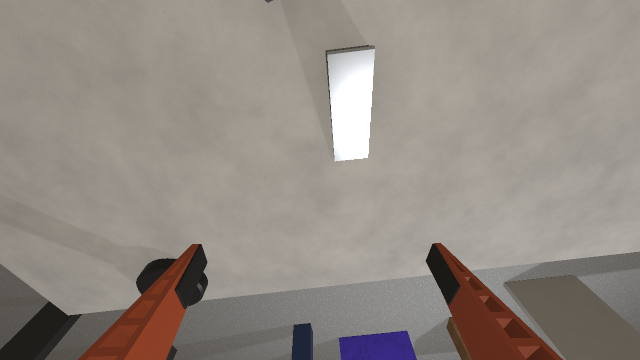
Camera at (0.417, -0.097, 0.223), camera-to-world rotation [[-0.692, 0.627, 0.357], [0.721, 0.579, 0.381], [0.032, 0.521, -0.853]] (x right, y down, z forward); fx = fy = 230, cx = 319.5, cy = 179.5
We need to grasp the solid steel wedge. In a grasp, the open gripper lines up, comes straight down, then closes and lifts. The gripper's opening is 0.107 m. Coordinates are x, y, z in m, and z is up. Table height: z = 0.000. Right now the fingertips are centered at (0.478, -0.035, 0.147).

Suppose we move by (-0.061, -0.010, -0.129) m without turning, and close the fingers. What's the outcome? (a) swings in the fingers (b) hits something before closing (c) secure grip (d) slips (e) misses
c

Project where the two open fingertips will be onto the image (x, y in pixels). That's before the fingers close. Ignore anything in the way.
(291, 87) and (417, 90)

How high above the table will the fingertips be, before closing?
0.018 m

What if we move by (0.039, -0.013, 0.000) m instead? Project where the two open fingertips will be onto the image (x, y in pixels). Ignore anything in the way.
(142, 281) and (352, 278)

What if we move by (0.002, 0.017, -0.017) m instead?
(242, 244) and (429, 244)

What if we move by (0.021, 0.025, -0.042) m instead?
(245, 236) and (396, 236)

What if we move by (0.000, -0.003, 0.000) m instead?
(199, 250) and (425, 249)
